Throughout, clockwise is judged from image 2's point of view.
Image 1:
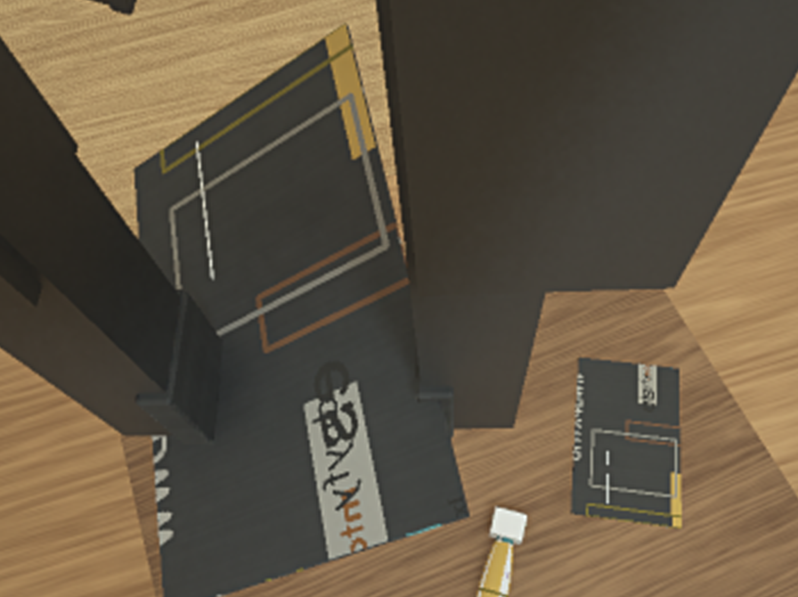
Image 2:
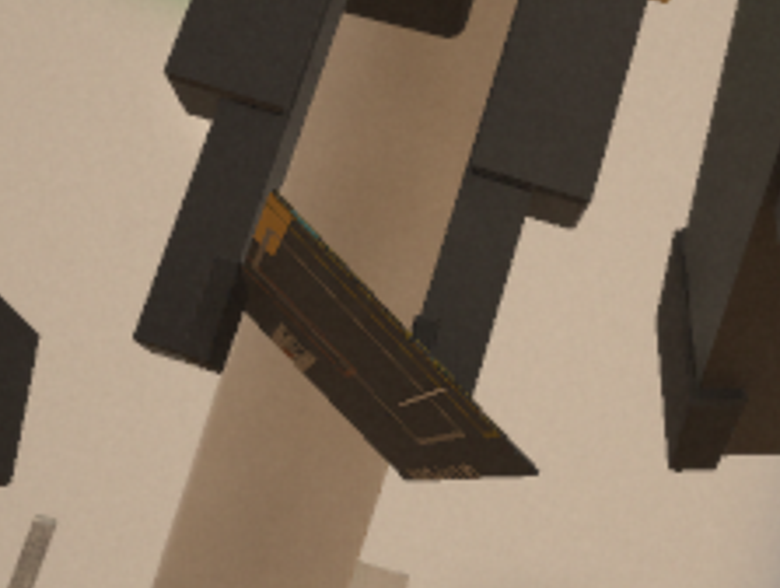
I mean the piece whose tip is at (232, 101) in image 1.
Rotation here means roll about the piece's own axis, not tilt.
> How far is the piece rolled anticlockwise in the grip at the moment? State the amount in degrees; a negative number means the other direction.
-28
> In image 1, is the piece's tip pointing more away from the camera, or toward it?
away
